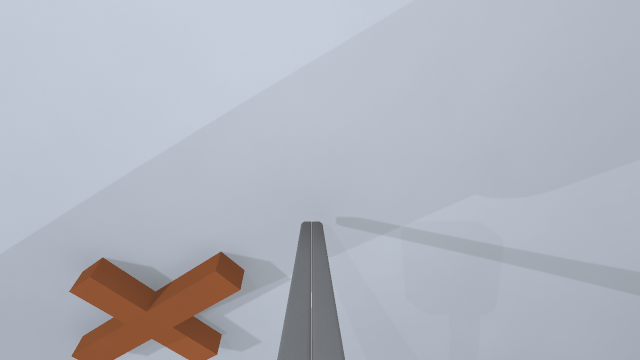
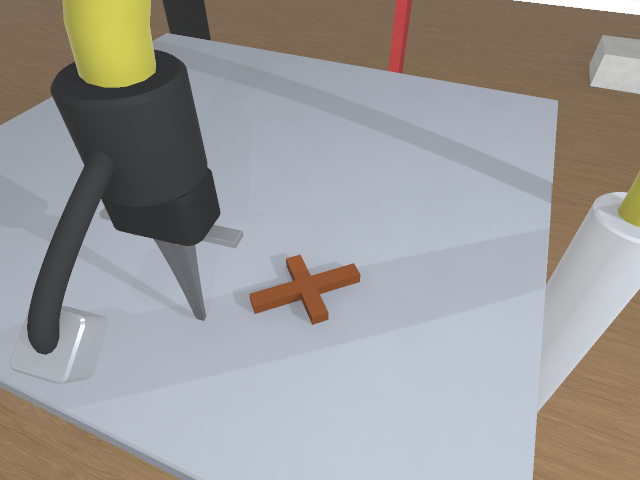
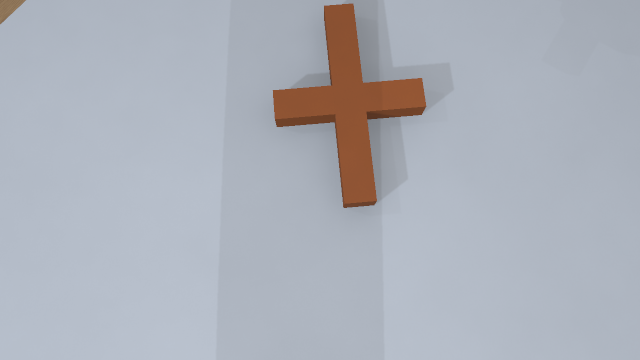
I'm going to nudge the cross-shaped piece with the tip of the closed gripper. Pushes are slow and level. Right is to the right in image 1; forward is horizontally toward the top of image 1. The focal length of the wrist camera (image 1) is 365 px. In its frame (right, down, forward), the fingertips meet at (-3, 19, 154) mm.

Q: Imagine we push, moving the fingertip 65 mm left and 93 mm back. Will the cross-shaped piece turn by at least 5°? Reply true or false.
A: true

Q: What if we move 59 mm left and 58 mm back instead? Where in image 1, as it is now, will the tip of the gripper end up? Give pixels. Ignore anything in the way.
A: (197, 312)

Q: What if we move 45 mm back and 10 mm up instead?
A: (313, 310)

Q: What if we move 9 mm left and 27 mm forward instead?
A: (286, 170)
